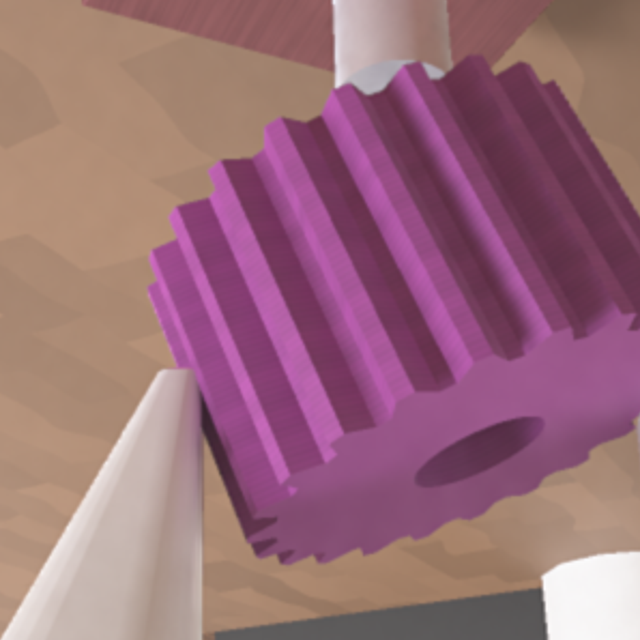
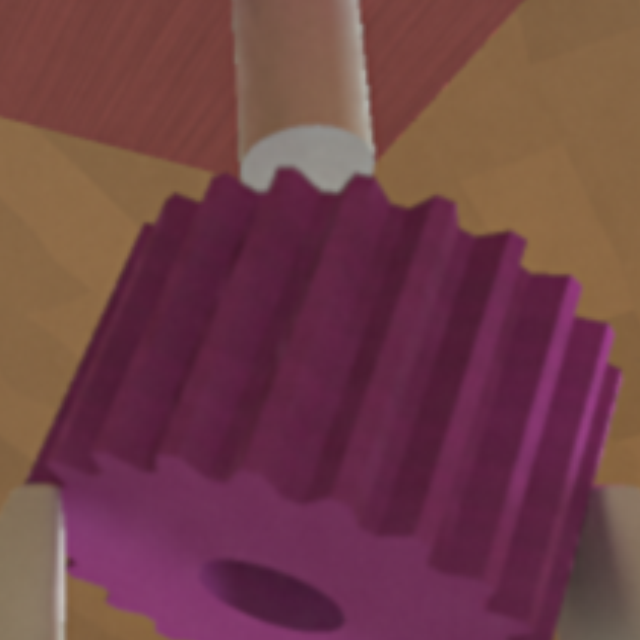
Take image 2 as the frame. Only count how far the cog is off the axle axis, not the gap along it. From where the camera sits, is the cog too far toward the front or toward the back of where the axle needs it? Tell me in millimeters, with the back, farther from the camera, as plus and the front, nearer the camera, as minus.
+3.0 mm

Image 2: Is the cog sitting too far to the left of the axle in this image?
No

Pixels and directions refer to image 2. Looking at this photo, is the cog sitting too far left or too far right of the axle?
It's sitting too far right.

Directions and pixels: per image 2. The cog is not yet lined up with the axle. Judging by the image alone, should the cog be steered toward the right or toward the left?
Toward the left

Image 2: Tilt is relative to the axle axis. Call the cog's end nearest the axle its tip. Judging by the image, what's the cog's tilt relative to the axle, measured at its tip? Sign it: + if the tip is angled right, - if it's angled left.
21°

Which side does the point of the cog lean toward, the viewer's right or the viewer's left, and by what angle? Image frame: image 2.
The viewer's right, 21°

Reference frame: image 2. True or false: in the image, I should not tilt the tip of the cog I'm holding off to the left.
False
